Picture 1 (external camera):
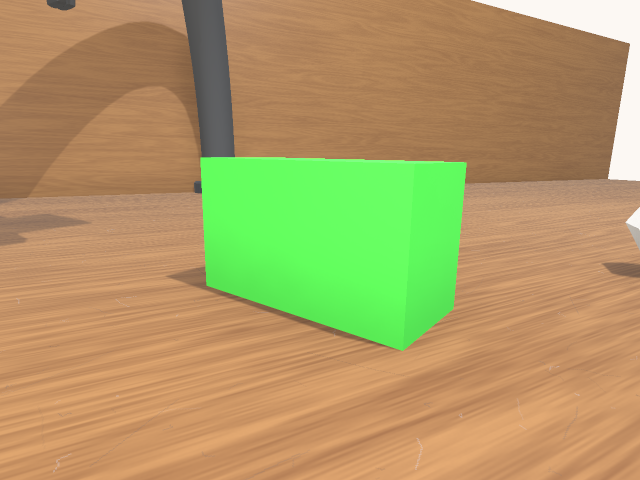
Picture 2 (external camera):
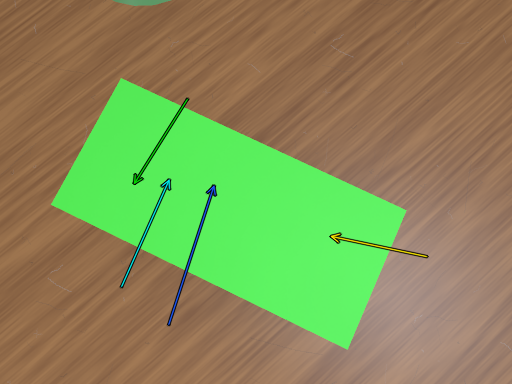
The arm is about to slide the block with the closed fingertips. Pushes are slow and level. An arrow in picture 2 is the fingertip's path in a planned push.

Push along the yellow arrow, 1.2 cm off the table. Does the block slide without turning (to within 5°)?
Yes.
